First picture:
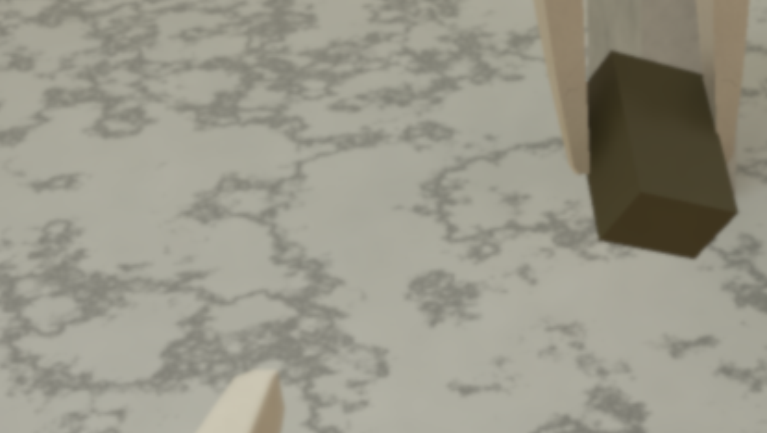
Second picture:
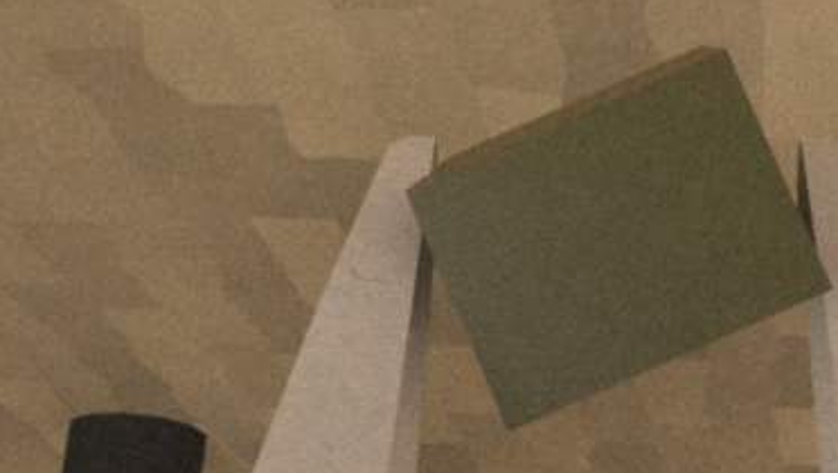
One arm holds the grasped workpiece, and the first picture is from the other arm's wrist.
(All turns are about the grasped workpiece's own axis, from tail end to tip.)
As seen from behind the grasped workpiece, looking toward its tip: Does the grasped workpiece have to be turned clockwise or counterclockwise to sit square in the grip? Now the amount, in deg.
24° clockwise

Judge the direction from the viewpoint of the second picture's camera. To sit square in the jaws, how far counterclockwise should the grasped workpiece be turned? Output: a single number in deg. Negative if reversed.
-24

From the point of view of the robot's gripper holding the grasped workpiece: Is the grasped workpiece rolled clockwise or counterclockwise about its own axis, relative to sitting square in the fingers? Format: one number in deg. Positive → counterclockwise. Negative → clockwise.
24
